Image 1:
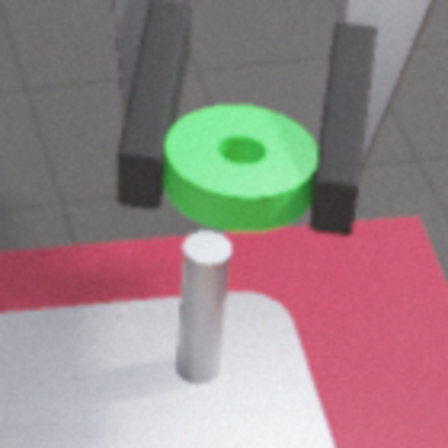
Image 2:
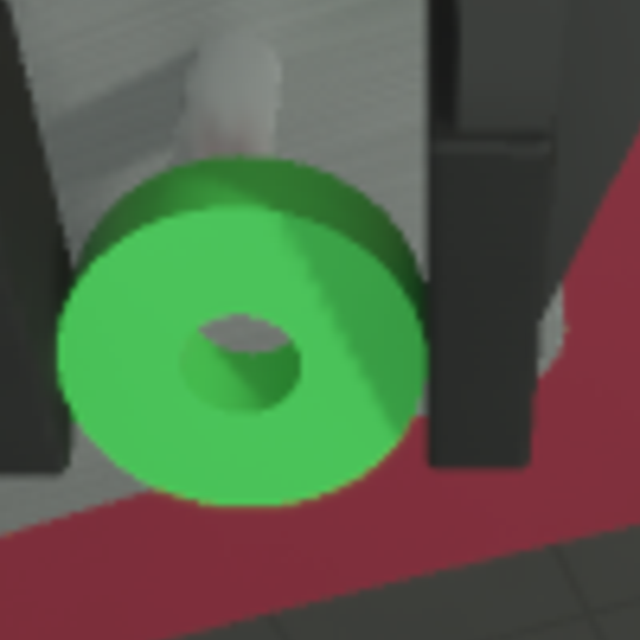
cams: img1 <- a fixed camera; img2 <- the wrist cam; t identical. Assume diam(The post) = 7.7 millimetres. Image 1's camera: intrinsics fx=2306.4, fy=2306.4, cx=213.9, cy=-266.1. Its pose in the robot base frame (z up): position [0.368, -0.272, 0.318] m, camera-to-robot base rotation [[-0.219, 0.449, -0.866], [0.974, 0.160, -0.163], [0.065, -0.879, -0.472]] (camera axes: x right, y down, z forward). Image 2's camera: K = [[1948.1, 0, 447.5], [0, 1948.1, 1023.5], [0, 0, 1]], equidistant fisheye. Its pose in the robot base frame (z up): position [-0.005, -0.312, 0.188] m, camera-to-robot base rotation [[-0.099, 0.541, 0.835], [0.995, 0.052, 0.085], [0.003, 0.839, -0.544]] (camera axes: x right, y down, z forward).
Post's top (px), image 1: [207, 247]
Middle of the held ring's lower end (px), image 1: [238, 187]
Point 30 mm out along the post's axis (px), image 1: [219, 100]
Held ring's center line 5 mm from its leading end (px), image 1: [240, 161]
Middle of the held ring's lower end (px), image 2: [248, 305]
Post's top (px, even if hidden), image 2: [207, 242]
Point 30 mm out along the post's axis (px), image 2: [167, 508]
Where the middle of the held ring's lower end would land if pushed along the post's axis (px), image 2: [259, 216]
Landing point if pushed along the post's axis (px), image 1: [233, 241]
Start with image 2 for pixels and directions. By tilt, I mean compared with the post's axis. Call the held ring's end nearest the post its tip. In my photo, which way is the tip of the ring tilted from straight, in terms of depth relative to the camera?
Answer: Away from the camera
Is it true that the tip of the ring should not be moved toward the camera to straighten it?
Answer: No
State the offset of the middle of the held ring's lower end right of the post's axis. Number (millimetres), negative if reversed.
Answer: 3.5
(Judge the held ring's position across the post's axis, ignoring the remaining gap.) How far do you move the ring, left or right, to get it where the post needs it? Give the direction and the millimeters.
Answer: 3.5 mm left
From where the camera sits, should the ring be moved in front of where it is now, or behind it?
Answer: behind
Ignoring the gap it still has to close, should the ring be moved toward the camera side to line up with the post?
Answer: No
